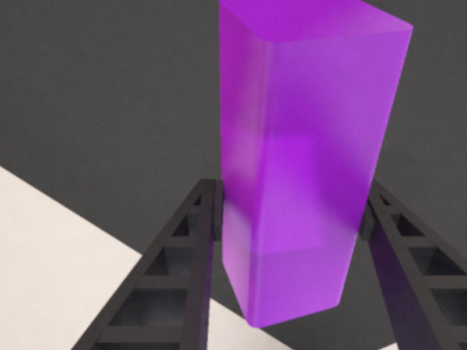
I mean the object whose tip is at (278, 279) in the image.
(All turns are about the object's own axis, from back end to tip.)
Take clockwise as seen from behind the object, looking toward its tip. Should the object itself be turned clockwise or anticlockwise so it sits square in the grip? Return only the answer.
clockwise
